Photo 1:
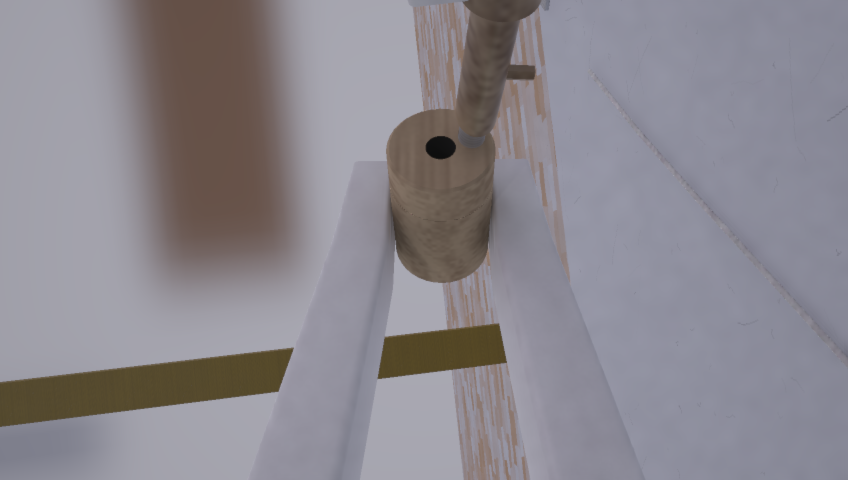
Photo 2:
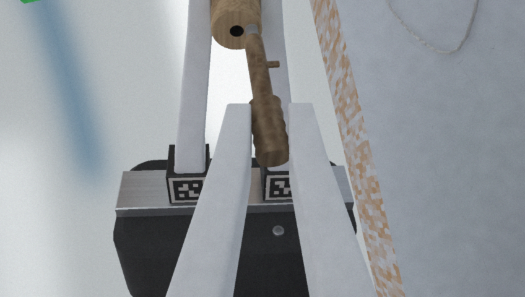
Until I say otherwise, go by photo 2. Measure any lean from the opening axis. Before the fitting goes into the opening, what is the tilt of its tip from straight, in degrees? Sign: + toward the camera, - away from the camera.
+7.1°
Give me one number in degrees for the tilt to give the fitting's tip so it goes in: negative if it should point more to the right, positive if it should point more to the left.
-4.3°
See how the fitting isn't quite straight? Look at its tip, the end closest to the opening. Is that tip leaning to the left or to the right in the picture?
Left
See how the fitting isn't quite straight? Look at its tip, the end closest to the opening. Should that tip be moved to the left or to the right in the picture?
Right
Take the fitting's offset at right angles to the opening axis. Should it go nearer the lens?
No
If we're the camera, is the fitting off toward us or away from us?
toward us
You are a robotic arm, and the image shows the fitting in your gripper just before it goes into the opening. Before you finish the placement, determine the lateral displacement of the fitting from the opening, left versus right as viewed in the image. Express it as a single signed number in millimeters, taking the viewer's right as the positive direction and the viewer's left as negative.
+4.3 mm
